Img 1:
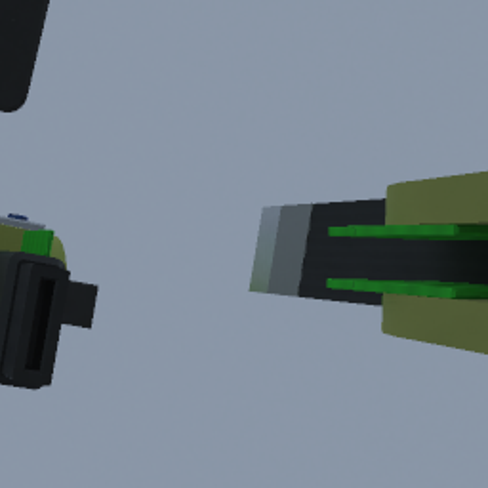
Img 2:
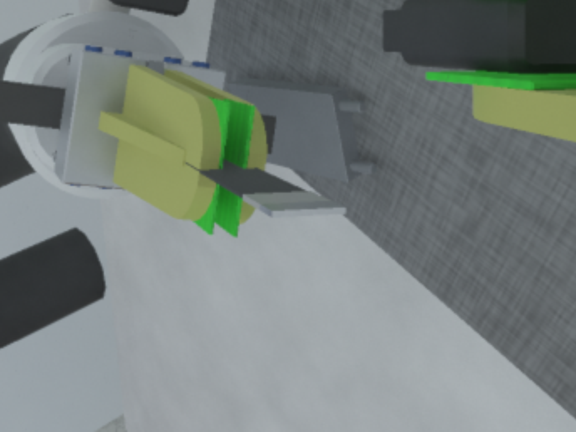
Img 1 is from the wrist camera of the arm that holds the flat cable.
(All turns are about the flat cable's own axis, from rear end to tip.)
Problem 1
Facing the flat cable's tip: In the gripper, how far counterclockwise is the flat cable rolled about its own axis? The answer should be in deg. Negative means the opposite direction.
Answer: +8.0

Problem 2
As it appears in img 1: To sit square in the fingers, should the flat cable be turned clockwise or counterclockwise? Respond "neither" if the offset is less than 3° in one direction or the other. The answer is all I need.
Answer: counterclockwise

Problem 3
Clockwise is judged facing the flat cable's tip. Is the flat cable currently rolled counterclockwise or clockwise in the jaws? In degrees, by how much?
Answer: 8.0° counterclockwise
